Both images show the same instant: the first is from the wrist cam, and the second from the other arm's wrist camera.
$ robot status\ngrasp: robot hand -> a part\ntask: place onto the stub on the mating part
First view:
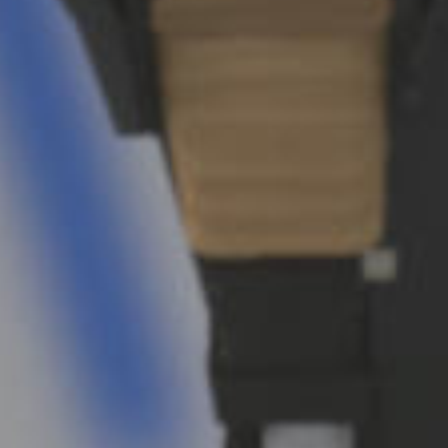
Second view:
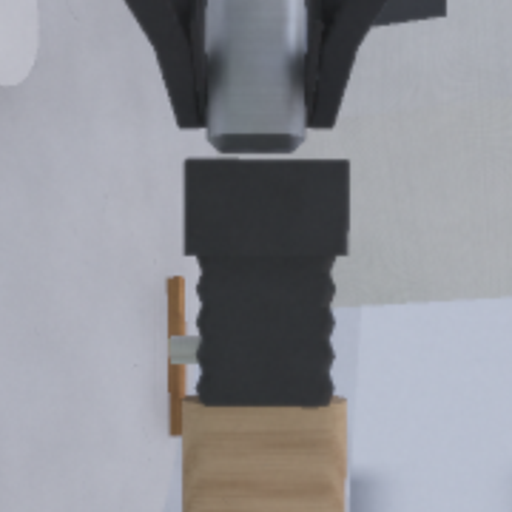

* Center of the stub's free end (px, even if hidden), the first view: (303, 385)
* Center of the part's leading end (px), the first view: (293, 379)
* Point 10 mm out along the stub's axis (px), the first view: (301, 361)
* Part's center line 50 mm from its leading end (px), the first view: (281, 201)
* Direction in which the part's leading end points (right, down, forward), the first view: [0.05, 0.56, 0.83]
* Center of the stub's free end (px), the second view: (256, 150)
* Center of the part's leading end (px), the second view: (266, 164)
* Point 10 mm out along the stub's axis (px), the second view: (256, 204)
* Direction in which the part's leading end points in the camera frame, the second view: [0.01, -1.00, -0.07]
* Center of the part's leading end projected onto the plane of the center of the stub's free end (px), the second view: (266, 150)
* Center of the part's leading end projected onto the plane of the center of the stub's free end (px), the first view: (293, 385)

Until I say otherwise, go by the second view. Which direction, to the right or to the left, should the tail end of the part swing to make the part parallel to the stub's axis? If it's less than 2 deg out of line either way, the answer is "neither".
neither

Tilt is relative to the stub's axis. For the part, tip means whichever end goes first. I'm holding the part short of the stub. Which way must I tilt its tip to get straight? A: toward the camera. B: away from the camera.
B

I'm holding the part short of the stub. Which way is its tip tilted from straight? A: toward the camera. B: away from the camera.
A

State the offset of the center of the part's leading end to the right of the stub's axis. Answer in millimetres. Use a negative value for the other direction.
2

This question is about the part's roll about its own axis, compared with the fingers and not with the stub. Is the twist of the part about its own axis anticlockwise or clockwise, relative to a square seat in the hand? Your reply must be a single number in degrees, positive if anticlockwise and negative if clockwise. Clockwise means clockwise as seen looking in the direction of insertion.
-0.6

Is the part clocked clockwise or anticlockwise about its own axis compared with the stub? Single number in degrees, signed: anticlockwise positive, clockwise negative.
0.0

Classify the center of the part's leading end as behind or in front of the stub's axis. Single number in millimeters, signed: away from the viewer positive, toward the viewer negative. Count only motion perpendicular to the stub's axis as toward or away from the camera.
0

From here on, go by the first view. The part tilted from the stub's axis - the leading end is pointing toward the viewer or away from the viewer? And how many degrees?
Toward, 5.9 deg

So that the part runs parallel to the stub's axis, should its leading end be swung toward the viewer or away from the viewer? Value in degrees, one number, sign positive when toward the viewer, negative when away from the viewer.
-5.9
